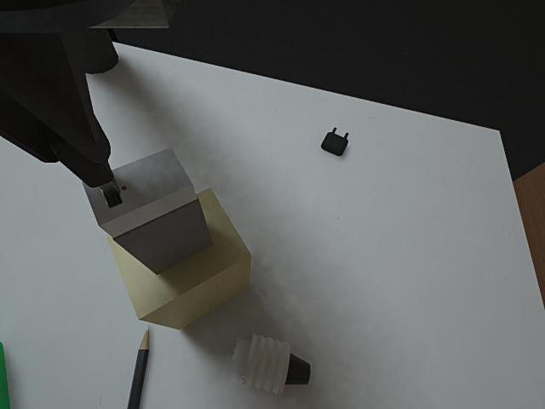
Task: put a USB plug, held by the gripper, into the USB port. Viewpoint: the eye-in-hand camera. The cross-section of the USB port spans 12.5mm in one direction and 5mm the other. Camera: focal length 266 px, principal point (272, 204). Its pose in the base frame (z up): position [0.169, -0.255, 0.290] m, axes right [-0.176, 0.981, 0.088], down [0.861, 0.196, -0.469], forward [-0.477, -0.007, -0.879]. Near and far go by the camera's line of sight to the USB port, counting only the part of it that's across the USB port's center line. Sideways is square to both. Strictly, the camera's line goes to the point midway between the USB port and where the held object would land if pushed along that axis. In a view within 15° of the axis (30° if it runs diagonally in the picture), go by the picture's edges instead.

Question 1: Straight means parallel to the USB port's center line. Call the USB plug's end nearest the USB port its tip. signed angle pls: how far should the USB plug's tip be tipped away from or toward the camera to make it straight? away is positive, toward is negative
-5°
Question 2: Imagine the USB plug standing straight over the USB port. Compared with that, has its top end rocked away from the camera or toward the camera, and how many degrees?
Toward the camera, 5 degrees.
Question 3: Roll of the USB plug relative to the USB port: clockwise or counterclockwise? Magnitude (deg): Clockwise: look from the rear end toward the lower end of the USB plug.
4° clockwise
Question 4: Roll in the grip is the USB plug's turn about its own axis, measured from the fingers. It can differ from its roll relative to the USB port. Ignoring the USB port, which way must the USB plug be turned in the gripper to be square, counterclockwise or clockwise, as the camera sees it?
It must be turned clockwise in the gripper.
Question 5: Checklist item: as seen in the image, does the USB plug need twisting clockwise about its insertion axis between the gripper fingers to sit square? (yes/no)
Yes
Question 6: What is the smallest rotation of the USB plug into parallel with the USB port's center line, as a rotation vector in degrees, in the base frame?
[2, -5, 0]
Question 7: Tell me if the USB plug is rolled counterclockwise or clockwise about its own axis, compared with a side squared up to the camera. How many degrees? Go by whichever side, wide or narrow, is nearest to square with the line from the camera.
19° clockwise
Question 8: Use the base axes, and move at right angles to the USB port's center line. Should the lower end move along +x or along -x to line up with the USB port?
+x
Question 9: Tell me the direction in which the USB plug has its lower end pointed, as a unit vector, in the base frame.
[-0.08, -0.04, -1.00]
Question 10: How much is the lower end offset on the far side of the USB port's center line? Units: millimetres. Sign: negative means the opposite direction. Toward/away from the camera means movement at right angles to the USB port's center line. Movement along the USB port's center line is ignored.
+3.8
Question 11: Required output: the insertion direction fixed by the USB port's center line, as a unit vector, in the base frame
[0.00, 0.00, -1.00]
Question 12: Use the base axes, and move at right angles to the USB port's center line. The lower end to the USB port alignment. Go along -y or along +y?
+y
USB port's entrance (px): (111, 193)
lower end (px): (111, 183)
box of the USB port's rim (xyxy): [100, 180, 122, 208]
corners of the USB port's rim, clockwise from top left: (100, 185), (112, 180), (122, 202), (109, 208)
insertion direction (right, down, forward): [-0.09, 0.47, 0.88]
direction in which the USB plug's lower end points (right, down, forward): [-0.11, 0.39, 0.91]
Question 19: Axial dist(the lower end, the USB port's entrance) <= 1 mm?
yes
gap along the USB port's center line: 0.7 mm
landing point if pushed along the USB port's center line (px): (111, 184)
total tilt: 5°
